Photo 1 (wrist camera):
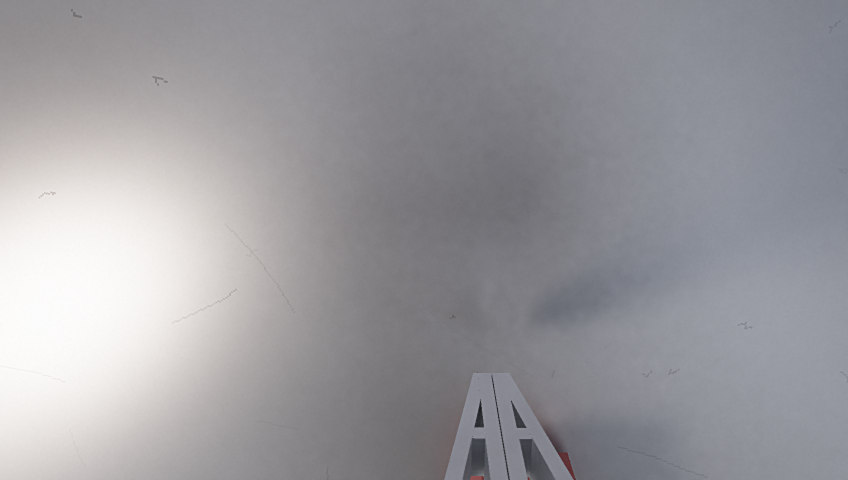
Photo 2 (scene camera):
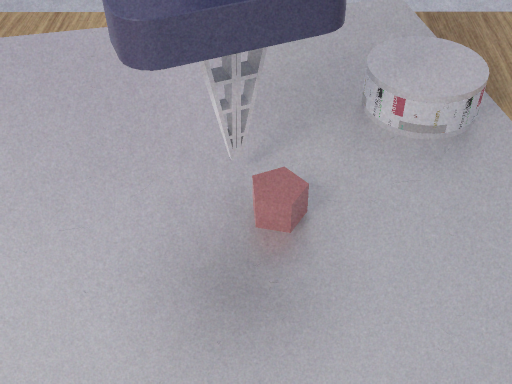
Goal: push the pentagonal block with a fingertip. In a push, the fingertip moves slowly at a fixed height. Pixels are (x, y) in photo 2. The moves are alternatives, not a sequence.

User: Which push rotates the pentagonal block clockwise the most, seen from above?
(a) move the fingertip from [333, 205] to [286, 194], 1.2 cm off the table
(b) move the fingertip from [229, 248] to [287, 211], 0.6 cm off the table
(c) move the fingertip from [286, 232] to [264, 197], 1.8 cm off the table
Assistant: (c)

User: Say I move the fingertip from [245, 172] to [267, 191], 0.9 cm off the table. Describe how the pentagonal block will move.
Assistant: It slides along with almost no turn.

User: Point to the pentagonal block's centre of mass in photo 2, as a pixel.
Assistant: [278, 199]
